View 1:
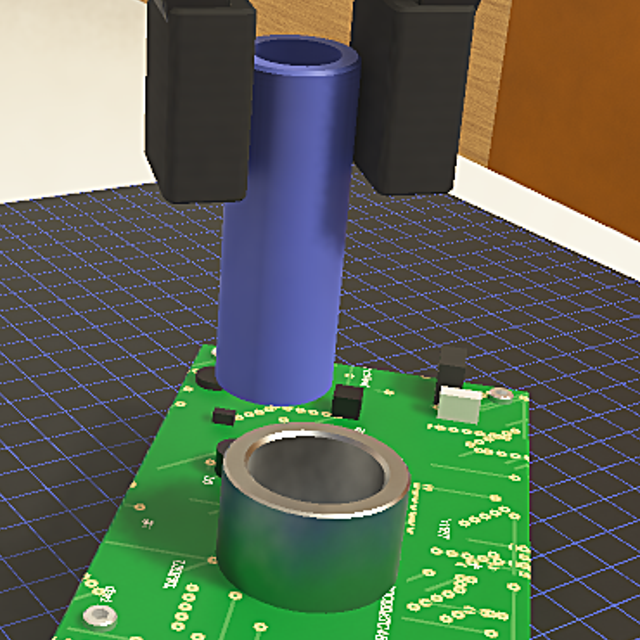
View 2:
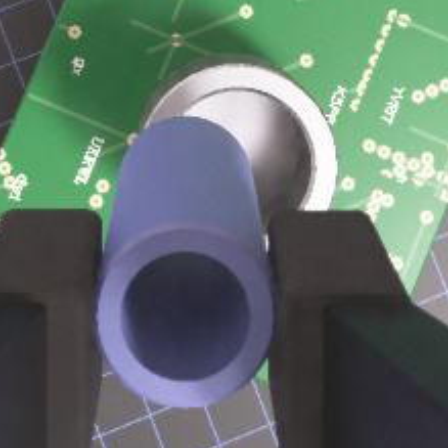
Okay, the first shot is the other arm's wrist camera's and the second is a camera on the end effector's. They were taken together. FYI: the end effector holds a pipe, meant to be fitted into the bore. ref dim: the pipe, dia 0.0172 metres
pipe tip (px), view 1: [273, 375]
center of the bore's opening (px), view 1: [317, 465]
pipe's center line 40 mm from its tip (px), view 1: [292, 117]
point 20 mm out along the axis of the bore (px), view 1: [330, 345]
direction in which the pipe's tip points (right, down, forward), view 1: [-0.05, 0.90, 0.44]
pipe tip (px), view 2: [185, 182]
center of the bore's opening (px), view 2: [238, 166]
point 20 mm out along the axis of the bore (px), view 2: [250, 195]
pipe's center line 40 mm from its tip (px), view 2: [185, 284]
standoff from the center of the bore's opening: 15.0 mm
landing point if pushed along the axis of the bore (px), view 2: [181, 161]
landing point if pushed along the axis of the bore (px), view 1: [265, 465]
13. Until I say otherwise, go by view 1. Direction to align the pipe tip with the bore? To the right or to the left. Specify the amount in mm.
right, 7.7 mm
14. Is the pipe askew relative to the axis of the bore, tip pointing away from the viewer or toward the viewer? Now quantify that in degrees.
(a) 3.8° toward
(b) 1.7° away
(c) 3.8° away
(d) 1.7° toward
c
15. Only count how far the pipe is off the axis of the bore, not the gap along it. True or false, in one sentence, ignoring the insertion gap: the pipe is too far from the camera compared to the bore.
False, it is not too far from the camera.
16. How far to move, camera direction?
1.7 mm away from the camera.
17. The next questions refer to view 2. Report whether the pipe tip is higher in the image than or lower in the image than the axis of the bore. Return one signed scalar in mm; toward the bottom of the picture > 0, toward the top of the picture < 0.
-0.7
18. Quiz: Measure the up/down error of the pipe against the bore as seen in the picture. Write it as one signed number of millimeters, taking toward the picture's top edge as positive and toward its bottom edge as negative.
+0.7 mm
